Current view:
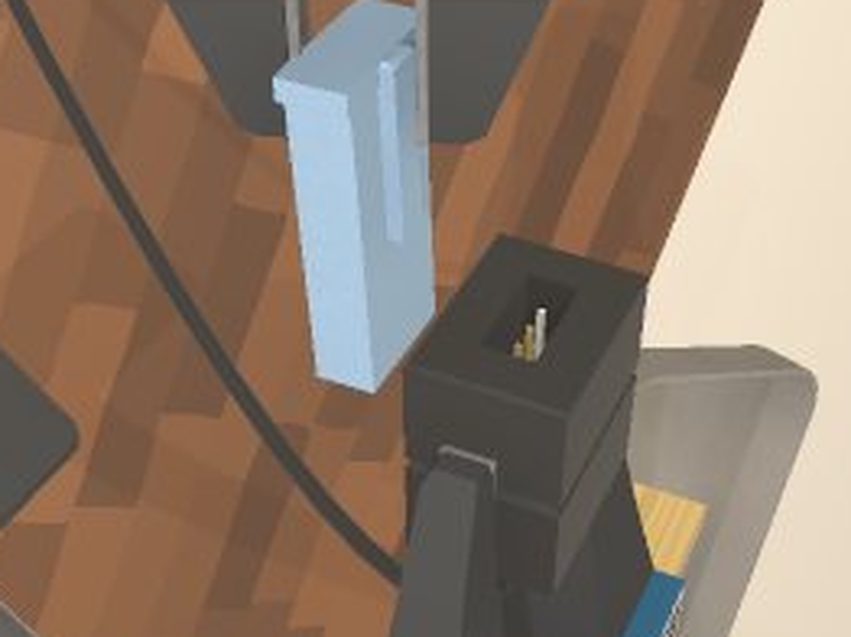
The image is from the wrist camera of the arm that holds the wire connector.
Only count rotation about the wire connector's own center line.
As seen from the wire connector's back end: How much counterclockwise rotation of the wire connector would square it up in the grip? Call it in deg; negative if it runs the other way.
23
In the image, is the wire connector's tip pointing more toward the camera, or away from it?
Away
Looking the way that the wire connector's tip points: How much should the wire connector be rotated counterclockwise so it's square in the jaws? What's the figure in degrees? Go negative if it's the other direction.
23
